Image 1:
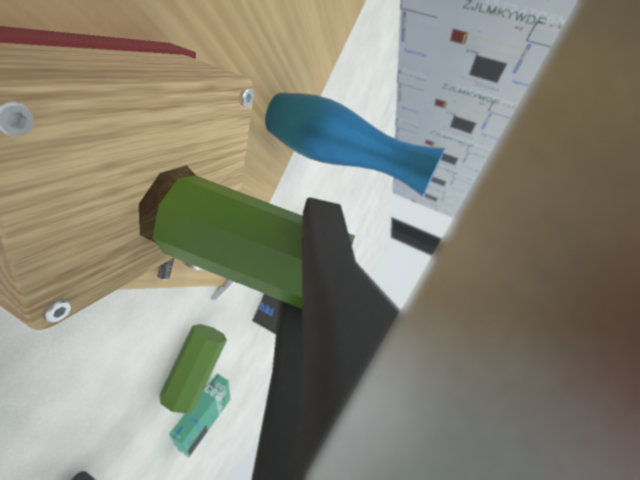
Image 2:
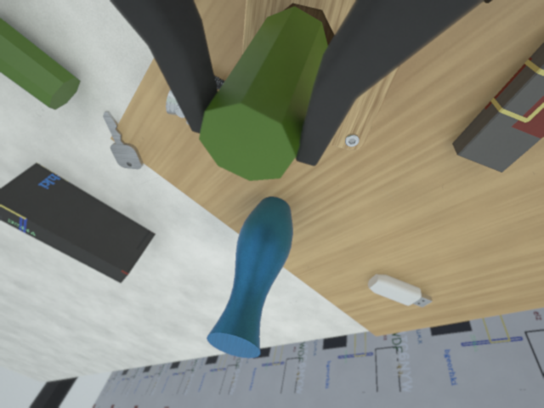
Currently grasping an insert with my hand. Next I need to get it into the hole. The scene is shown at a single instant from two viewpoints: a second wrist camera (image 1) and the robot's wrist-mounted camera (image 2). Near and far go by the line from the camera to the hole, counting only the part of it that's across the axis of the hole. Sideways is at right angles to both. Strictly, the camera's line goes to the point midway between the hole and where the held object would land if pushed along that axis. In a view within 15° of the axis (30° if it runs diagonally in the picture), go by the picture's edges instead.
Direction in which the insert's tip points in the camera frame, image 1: [-0.93, -0.35, 0.08]
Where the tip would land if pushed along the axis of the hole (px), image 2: [293, 46]
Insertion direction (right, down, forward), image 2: [0.22, -0.67, 0.71]
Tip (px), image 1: [180, 214]
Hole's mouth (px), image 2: [298, 46]
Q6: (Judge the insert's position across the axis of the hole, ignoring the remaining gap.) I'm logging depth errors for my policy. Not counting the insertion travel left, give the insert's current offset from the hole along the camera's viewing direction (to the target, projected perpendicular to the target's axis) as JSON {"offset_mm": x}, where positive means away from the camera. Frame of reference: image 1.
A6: {"offset_mm": 1}
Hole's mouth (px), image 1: [172, 205]
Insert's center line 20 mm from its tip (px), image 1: [242, 238]
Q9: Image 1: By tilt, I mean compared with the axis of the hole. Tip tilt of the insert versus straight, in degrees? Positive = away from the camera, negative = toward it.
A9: -10°
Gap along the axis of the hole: 2 mm
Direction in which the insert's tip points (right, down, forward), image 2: [0.28, -0.78, 0.56]
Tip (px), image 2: [292, 48]
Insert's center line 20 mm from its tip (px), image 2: [277, 80]
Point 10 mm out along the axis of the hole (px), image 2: [294, 55]
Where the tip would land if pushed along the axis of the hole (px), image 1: [173, 210]
